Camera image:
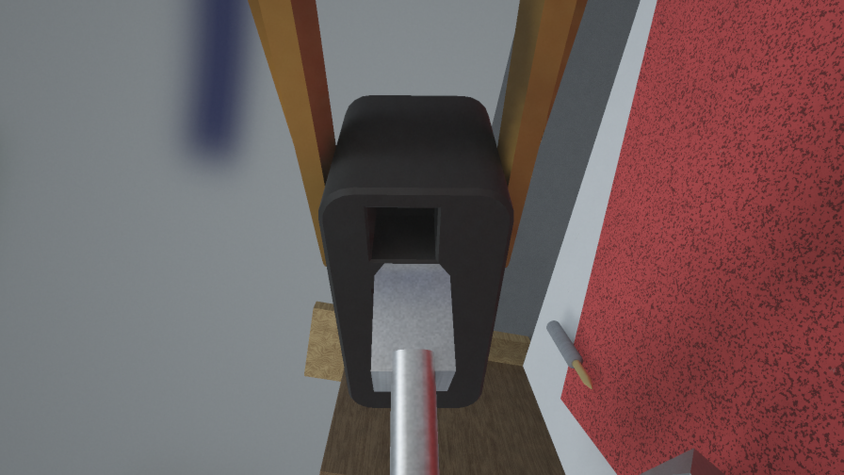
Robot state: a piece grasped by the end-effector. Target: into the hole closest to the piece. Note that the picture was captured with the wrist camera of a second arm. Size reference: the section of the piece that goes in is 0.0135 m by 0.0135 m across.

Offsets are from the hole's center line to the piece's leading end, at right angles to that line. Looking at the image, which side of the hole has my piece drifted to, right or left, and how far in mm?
Right, 2 mm
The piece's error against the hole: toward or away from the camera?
Toward
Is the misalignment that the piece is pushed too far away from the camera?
No
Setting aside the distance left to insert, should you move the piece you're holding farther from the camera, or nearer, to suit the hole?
Farther
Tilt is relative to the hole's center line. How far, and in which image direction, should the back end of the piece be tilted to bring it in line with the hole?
2° to the left
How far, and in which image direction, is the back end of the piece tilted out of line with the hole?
2° to the right
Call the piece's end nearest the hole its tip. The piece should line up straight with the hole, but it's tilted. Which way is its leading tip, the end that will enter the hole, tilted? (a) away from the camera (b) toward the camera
b
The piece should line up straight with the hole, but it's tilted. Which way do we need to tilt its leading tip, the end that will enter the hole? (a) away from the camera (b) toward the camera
a
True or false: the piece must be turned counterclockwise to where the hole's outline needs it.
True
